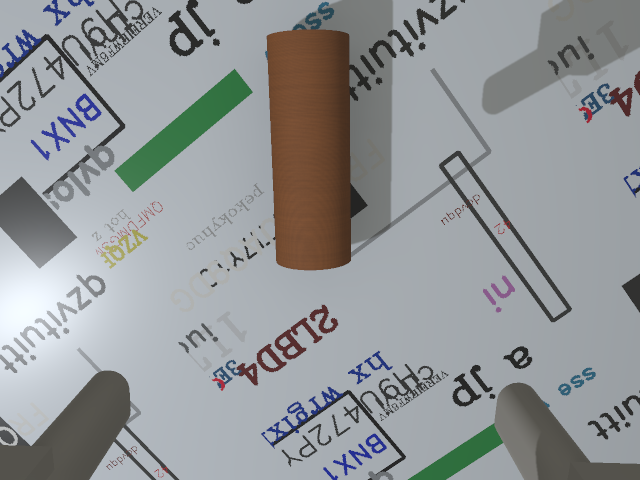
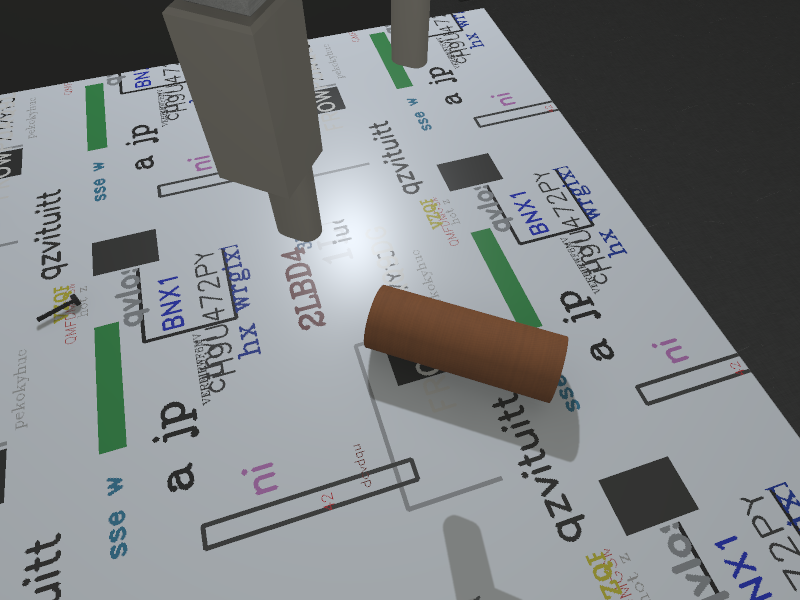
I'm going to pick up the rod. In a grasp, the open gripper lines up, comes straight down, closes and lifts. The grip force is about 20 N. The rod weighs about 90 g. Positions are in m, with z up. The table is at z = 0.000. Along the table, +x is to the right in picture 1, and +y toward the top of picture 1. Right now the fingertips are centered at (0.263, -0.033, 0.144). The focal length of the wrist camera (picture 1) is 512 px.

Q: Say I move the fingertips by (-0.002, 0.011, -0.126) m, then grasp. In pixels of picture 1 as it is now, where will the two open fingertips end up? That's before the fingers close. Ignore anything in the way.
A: (220, 236) and (404, 242)

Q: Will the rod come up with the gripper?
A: Yes

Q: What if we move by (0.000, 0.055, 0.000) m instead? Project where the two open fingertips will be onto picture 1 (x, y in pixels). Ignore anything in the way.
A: (108, 167) and (515, 180)

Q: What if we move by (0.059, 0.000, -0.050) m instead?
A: (361, 318) and (621, 326)
